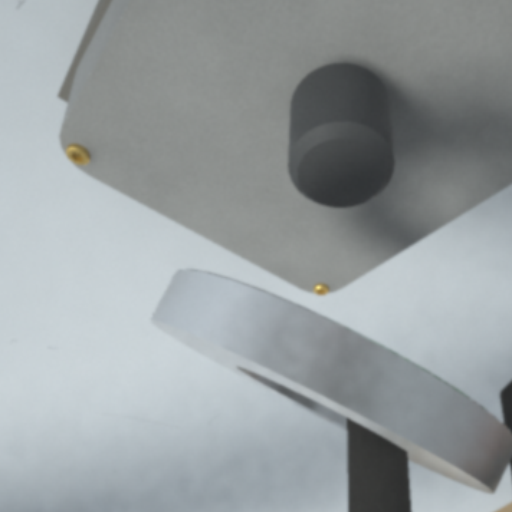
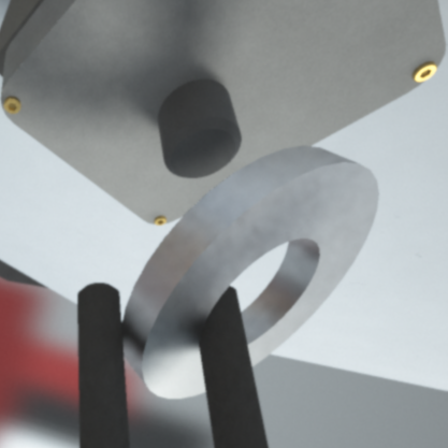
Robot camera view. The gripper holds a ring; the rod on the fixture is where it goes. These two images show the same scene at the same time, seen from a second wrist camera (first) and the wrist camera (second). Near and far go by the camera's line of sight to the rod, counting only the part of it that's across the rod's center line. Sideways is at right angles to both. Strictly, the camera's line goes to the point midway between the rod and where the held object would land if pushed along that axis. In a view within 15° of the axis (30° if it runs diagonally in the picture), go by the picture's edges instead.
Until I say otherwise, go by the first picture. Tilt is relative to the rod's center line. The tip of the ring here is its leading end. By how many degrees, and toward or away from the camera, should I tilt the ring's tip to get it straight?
18 degrees, away from the camera.
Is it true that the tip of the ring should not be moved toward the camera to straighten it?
Yes
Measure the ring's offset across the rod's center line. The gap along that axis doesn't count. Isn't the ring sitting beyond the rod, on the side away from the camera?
Yes
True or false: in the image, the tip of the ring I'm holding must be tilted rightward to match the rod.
False
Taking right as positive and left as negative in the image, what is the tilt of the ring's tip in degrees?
27°
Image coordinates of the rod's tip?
(341, 175)
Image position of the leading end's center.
(343, 367)
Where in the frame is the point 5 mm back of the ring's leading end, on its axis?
(330, 392)
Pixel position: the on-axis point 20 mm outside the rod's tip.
(342, 254)
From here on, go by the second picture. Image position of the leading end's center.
(232, 281)
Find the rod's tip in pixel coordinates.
(202, 155)
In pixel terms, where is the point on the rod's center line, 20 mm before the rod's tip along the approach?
(214, 207)
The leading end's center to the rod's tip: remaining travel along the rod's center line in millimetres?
43.8 mm
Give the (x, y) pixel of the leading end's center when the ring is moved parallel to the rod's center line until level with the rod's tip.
(203, 152)
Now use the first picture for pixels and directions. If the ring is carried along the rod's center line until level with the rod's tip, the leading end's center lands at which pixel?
(340, 180)
